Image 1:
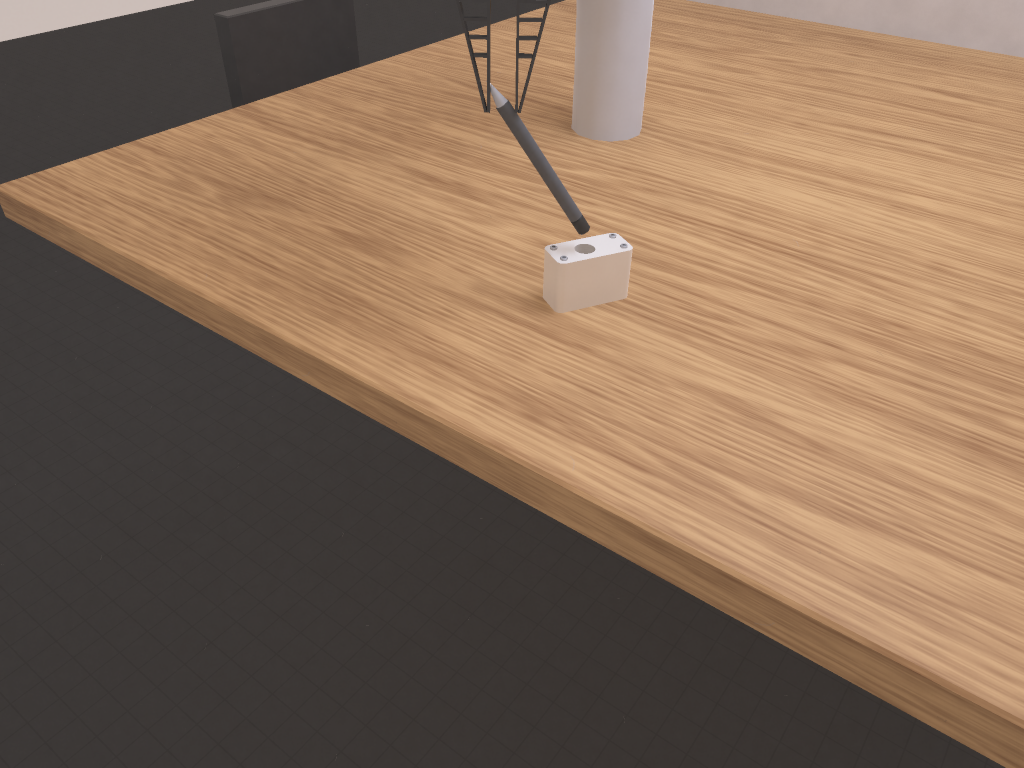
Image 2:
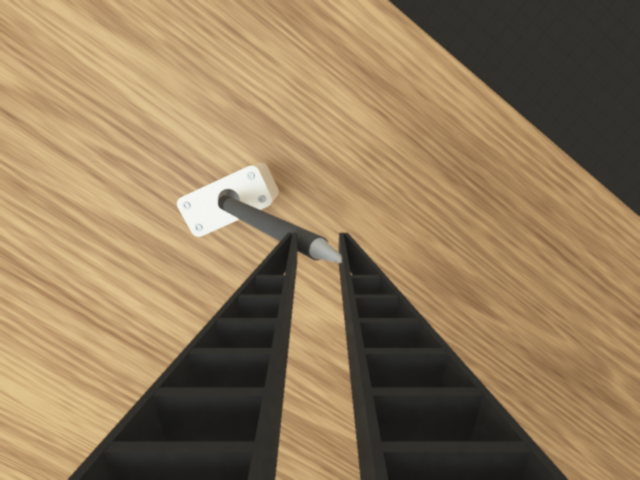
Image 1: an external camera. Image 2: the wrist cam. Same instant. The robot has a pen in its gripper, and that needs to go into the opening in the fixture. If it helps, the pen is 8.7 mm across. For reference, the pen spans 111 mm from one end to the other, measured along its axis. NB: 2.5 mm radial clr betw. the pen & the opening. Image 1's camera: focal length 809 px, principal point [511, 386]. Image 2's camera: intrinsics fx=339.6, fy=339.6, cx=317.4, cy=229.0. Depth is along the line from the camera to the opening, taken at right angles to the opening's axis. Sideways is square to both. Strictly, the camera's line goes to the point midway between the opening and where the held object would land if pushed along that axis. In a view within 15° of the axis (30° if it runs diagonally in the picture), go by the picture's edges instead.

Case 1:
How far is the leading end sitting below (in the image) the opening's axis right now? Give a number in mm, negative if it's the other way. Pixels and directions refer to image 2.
0

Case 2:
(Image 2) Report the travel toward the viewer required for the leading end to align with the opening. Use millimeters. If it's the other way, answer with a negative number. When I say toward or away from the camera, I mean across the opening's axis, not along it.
-1

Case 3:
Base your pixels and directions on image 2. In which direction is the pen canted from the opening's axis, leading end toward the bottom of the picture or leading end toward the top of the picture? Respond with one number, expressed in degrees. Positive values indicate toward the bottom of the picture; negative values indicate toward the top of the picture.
-18.1

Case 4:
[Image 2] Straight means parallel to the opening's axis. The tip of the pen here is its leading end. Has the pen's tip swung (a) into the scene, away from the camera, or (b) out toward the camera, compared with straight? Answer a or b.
a

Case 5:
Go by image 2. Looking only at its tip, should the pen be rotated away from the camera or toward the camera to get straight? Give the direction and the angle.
Toward the camera, 29.3°

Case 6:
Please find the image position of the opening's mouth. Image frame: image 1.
[584, 248]

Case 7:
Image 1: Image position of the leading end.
[585, 231]

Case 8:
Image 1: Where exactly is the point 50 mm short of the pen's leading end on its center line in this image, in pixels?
[543, 167]

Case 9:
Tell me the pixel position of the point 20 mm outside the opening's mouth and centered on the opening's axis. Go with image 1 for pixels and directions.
[586, 220]

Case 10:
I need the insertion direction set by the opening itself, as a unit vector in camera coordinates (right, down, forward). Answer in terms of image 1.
[-0.01, 0.79, 0.61]

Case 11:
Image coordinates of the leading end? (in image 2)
[224, 202]

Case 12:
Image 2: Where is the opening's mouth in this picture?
[228, 199]

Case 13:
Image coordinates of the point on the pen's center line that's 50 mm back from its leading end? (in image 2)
[262, 220]

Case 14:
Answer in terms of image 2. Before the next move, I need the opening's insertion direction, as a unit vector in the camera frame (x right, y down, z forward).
[0.00, -0.24, 0.97]

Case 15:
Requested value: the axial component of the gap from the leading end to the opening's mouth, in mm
13 mm

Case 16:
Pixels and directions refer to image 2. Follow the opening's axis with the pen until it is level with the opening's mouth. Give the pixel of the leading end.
[229, 199]

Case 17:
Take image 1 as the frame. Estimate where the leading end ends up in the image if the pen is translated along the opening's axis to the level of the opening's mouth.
[583, 249]
